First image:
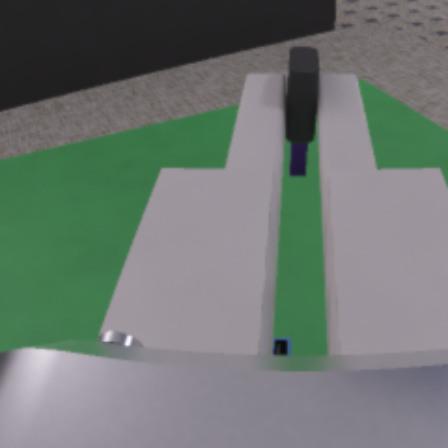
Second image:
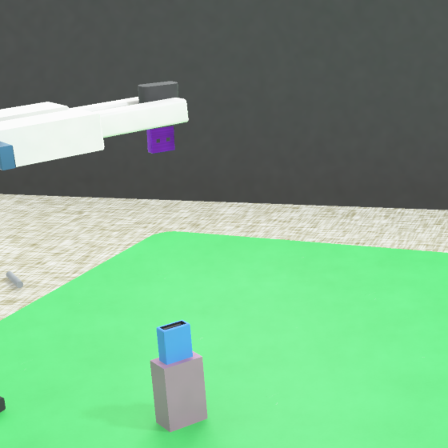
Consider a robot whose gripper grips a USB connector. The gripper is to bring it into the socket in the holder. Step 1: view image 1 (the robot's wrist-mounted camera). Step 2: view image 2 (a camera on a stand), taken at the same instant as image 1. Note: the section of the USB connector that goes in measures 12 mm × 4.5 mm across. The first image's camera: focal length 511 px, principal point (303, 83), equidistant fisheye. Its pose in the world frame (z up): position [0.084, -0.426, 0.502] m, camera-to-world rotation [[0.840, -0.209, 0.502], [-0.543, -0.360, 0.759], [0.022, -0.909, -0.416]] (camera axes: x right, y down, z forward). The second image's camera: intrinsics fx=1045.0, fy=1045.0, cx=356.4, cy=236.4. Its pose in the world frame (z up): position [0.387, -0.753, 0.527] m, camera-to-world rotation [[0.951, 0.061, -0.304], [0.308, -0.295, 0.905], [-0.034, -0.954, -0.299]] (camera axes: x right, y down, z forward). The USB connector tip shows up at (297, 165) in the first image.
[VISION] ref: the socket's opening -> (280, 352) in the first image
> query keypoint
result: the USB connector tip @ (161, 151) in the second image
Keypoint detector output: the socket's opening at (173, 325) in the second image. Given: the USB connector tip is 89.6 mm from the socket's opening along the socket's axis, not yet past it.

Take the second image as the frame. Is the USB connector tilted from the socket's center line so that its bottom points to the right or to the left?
left
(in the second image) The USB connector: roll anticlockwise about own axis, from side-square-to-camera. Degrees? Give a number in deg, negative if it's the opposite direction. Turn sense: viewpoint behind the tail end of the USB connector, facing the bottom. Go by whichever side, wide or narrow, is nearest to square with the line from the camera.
28
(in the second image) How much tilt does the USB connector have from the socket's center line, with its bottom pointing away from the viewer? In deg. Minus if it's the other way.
1
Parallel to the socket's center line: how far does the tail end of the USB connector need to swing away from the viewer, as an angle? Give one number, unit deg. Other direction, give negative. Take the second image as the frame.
1
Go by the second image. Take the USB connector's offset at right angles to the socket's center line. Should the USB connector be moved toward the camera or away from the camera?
away from the camera
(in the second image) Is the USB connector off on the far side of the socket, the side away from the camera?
No
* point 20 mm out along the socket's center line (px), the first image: (280, 321)
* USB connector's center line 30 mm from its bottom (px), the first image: (303, 64)
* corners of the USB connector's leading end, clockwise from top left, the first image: (290, 153), (305, 154), (305, 177), (289, 176)
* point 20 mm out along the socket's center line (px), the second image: (169, 287)
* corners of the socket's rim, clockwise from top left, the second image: (159, 327), (181, 320), (186, 323), (164, 330)
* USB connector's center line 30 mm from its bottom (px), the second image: (158, 87)
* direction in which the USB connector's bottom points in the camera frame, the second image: [-0.01, 0.95, 0.31]
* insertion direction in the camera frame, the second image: [0.03, 0.95, 0.30]
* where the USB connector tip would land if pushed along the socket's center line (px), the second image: (177, 328)
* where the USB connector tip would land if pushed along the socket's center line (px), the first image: (294, 353)
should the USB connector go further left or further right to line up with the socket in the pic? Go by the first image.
further left
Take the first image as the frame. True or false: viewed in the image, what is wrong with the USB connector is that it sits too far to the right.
True
